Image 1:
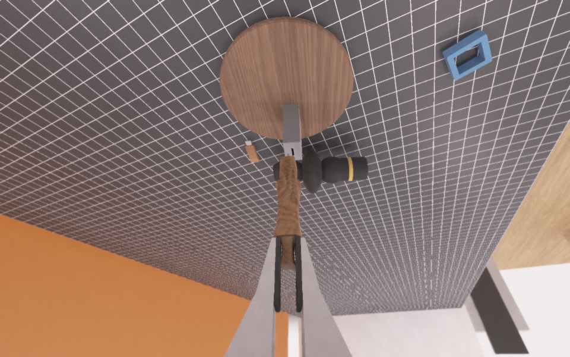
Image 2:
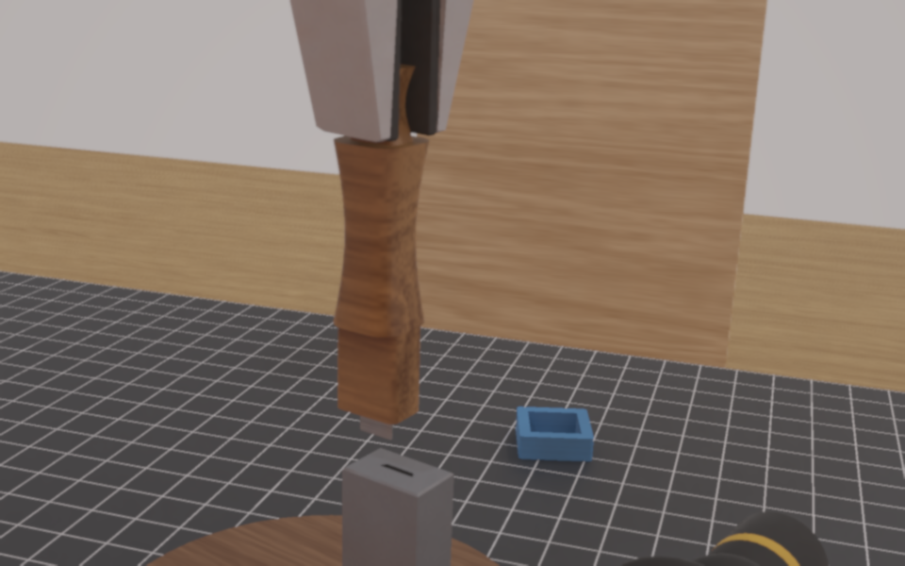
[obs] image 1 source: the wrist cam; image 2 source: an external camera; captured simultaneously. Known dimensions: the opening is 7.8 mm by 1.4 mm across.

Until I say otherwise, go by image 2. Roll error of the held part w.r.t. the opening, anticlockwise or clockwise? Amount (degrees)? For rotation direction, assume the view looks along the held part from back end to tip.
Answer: Anticlockwise, 2°
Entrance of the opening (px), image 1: (292, 152)
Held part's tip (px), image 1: (288, 157)
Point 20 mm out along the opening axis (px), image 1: (293, 175)
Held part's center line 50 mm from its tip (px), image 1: (288, 229)
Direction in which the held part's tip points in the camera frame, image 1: [0.01, -0.79, 0.62]
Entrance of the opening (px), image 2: (398, 469)
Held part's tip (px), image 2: (377, 434)
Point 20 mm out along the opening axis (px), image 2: (400, 372)
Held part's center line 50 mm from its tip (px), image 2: (381, 174)
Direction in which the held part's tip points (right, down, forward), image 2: [-0.03, 0.95, 0.30]
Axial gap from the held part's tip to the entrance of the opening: 7.3 mm
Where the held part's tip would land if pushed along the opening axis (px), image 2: (377, 469)
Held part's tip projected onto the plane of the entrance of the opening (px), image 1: (288, 148)
